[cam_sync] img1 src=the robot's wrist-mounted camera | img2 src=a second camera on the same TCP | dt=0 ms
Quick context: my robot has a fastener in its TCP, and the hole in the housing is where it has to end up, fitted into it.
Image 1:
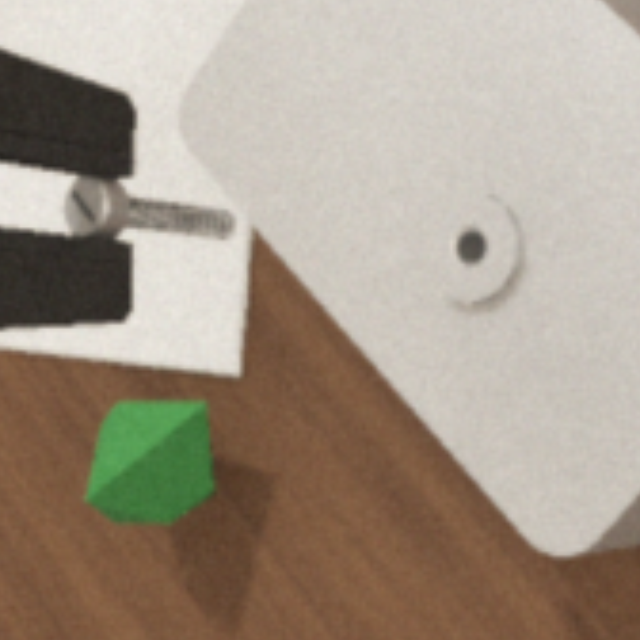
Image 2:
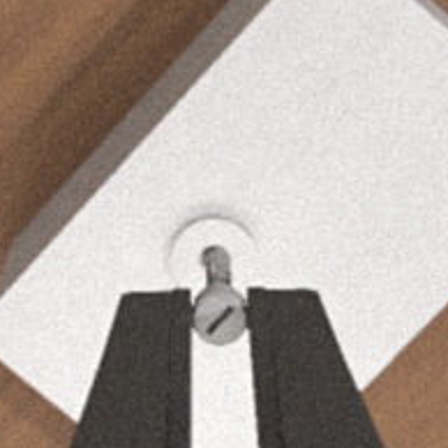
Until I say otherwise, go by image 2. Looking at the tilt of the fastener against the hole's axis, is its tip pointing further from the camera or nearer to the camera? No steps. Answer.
Further
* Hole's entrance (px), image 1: [468, 247]
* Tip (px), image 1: [225, 224]
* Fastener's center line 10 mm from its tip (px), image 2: [218, 291]
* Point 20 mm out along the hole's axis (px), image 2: [216, 327]
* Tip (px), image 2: [217, 260]
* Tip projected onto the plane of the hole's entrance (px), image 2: [214, 180]
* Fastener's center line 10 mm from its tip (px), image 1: [150, 215]
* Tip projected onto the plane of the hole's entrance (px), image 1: [379, 247]
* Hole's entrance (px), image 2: [214, 260]
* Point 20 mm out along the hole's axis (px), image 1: [360, 230]

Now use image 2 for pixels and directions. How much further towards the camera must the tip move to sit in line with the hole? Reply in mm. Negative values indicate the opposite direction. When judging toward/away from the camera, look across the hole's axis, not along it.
-11.3

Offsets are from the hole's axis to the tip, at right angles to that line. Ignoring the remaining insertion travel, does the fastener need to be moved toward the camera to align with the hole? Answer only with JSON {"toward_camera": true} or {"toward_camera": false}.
{"toward_camera": false}
